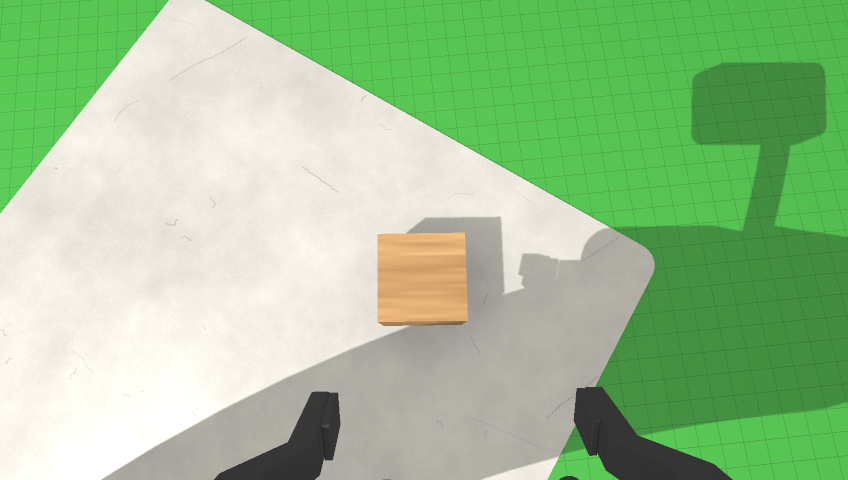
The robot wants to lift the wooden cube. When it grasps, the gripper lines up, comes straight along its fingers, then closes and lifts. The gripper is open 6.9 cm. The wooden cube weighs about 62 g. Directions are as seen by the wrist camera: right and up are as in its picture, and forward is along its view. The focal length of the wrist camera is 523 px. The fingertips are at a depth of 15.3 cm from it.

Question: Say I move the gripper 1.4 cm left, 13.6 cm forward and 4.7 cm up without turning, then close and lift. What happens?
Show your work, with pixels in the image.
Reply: Open fingertips: [353, 244] and [478, 242]
Their height above the table: 3.7 cm
Way in: clear.
The fingers overlap it by 1.5 cm from their tips.
Width at the pads: 4.6 cm
Once gripped, the pads press on it head-on.
Weight: about 62 g
Center of mass: [422, 282]
The pads can hold that.
Answer: It's held firmly, and lifts cleanly.
